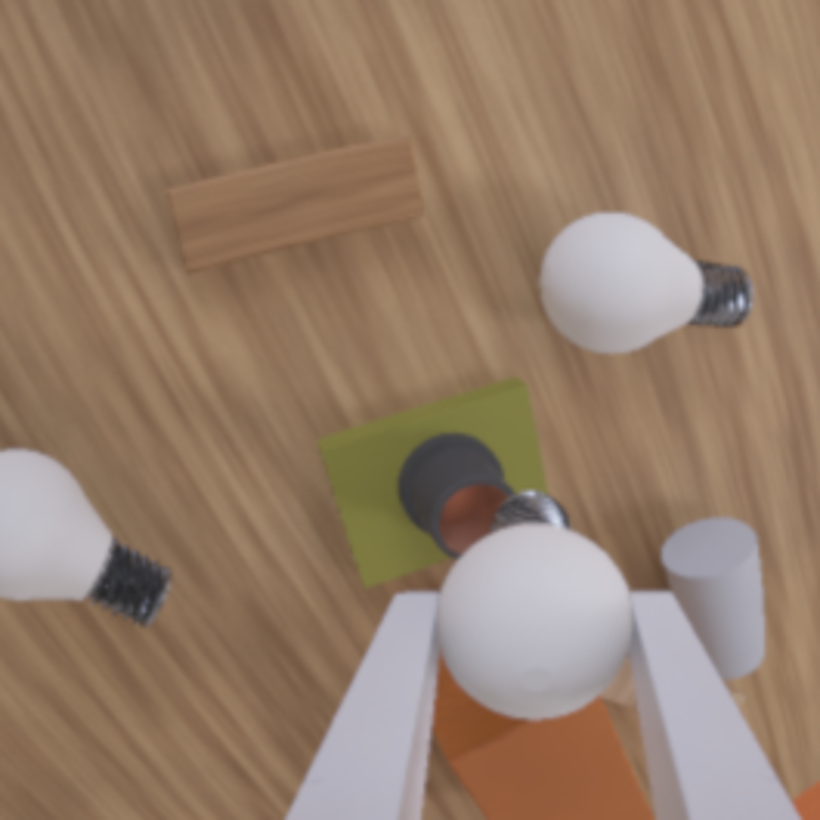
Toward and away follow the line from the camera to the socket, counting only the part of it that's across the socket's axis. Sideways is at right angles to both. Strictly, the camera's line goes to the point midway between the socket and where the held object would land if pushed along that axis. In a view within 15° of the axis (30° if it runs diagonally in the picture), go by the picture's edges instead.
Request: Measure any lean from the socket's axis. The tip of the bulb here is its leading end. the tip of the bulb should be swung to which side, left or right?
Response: left
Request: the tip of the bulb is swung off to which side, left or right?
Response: right
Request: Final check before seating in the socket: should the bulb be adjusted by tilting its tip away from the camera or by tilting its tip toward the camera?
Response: It should be adjusted by tilting its tip 12° toward the camera.
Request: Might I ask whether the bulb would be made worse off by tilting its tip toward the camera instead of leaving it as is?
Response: No
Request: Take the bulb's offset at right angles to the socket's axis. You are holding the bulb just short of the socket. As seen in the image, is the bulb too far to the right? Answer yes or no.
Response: Yes
